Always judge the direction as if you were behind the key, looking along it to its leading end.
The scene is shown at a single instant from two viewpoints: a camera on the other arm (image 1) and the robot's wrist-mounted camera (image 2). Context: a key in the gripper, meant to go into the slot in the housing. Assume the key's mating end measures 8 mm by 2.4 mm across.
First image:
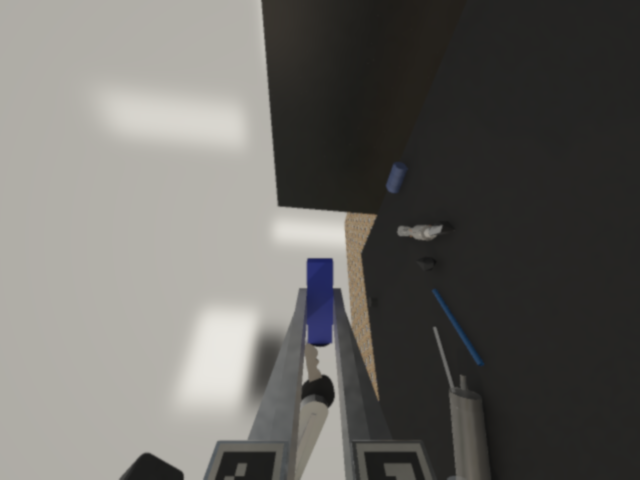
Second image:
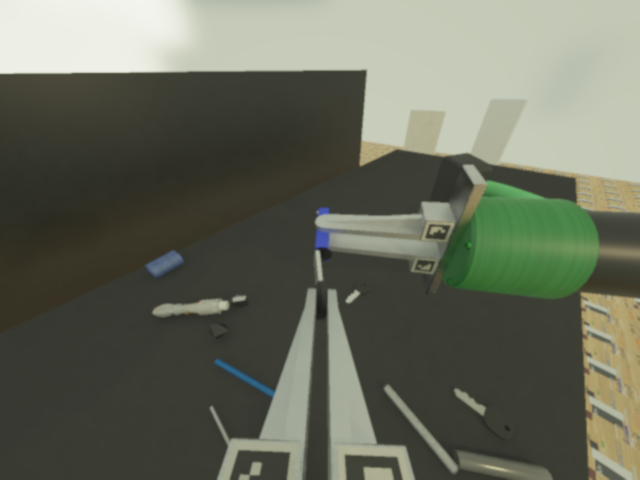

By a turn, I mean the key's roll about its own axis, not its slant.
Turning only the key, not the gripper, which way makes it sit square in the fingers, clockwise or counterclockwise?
Counterclockwise
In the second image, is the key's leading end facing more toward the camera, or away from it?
Away
